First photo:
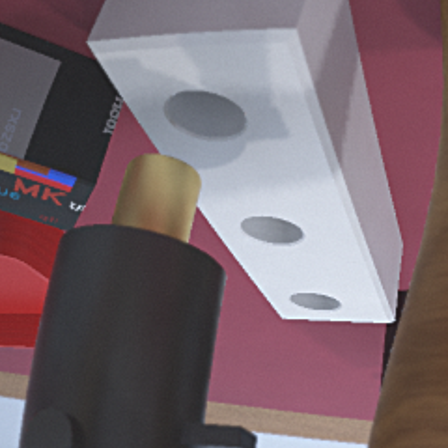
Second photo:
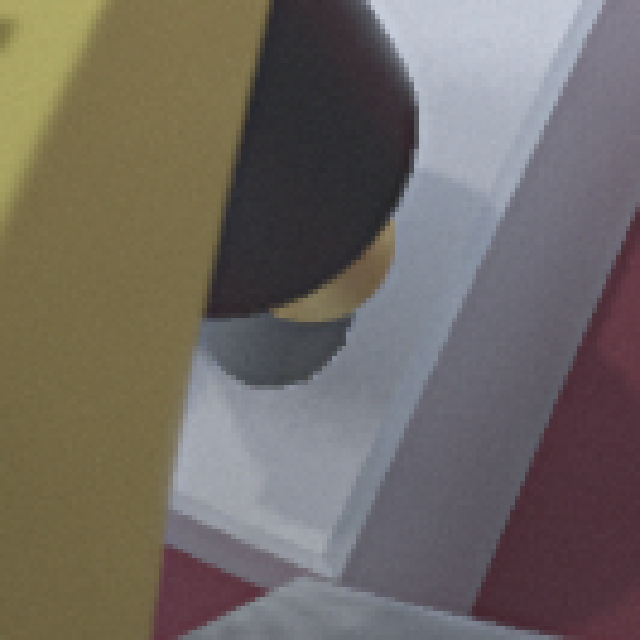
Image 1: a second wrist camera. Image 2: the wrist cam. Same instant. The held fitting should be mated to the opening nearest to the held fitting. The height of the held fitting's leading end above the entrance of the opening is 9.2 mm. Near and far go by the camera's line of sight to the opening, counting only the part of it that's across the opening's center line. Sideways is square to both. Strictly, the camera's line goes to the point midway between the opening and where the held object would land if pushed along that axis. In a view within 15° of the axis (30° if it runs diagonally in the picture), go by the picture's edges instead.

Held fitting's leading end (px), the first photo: [164, 173]
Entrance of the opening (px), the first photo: [205, 116]
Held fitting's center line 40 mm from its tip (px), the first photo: [117, 394]
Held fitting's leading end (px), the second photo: [319, 250]
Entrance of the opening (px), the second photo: [273, 310]
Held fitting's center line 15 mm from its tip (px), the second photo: [248, 160]
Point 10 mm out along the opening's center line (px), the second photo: [227, 257]
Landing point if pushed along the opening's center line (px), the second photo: [359, 298]
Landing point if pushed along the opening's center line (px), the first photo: [177, 130]

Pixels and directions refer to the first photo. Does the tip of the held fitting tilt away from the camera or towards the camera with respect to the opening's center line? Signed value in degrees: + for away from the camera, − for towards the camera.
0

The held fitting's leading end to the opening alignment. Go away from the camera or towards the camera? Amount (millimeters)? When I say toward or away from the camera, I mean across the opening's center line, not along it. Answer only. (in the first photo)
Towards, 7 mm

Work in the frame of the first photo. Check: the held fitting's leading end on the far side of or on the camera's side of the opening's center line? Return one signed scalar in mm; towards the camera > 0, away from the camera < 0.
-7

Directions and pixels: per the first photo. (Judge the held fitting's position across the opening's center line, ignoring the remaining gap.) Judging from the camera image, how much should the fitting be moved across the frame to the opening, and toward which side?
4 mm toward the right

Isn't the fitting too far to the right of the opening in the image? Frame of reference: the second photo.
Yes

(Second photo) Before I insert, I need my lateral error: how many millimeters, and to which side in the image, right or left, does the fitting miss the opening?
7 mm, right

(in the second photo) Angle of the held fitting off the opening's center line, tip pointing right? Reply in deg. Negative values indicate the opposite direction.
0
